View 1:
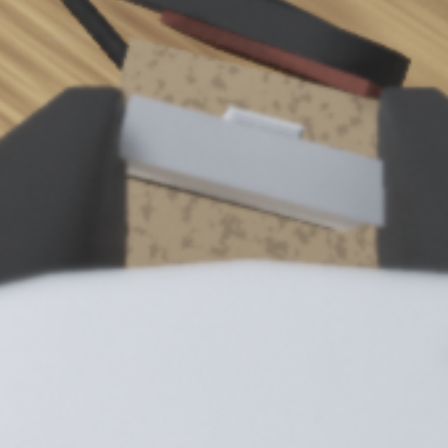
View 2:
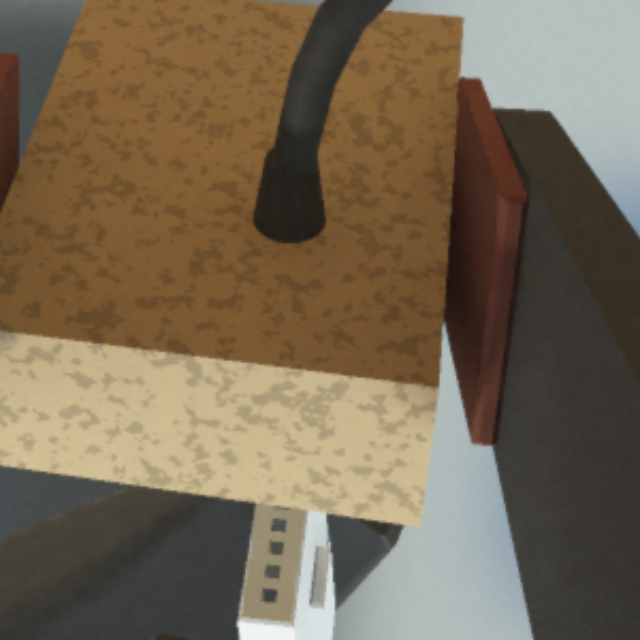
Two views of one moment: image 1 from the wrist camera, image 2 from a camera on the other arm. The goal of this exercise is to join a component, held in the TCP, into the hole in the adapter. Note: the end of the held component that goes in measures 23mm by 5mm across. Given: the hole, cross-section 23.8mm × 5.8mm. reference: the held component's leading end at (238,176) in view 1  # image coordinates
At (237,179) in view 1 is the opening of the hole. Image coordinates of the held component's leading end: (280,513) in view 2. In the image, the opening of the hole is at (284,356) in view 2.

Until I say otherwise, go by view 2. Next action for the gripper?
Swing the component's tail end 5° left, pivoting on its leading end. Then guide it straight in.

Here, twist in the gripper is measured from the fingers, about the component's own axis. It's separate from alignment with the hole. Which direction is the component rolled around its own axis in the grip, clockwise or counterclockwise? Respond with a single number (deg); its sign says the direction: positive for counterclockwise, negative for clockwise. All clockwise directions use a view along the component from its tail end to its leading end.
-14
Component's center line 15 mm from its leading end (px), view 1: (250,165)
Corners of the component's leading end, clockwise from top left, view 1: (133,122), (355,181), (343,231), (120,171)
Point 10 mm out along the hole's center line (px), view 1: (239,179)
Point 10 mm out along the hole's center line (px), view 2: (282,432)
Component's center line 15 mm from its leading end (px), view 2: (290,602)
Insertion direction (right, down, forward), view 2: [-0.06, -0.77, -0.63]
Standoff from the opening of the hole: 21 mm
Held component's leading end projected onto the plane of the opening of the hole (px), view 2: (285,359)
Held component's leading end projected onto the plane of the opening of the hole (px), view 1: (235,177)
